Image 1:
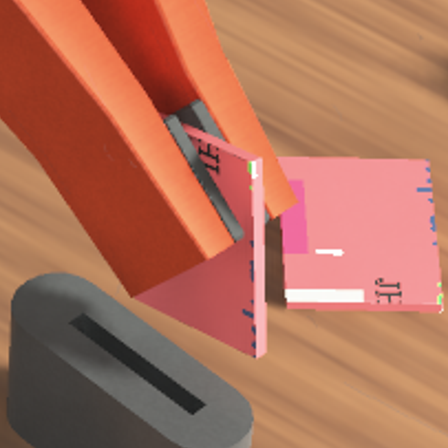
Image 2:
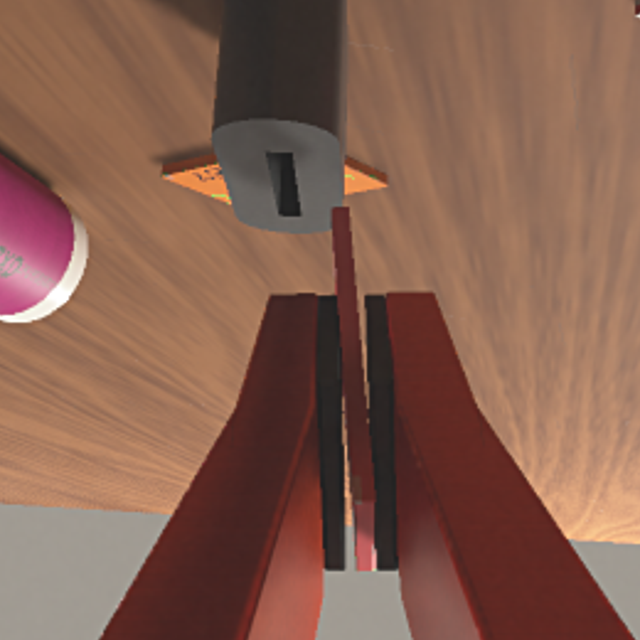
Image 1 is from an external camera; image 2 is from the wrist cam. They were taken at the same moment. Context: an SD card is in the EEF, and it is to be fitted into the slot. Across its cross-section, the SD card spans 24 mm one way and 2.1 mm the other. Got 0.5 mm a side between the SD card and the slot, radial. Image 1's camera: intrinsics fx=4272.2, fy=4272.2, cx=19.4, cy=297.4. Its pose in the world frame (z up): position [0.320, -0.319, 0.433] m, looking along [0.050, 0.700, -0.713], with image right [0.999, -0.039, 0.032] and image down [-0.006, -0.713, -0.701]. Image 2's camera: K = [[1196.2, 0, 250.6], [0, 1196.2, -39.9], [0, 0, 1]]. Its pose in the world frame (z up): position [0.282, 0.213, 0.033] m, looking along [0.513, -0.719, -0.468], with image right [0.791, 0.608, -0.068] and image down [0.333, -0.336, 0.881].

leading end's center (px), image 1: (199, 326)
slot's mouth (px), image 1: (137, 363)
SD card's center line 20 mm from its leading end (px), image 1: (196, 206)
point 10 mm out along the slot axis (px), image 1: (140, 314)
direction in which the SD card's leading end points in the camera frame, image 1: [0.05, 0.85, 0.53]
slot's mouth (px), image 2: (284, 186)
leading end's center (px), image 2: (341, 256)
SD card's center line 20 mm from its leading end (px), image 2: (355, 422)
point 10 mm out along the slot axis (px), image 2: (280, 270)
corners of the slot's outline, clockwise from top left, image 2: (265, 151), (292, 152), (301, 216), (278, 215)
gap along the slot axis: 6.7 mm
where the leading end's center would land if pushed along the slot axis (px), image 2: (343, 202)
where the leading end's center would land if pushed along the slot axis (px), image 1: (196, 359)

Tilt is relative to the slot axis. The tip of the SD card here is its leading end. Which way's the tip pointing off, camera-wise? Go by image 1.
Toward the camera.

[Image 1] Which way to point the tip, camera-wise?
Away from the camera.

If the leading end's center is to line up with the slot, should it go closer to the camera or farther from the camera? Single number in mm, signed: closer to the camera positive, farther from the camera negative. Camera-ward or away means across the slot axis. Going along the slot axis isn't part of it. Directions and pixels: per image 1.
+1.8

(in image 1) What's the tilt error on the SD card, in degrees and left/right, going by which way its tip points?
6° right

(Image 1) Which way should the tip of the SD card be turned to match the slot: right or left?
Left

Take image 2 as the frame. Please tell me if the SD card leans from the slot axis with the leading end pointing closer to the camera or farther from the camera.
farther
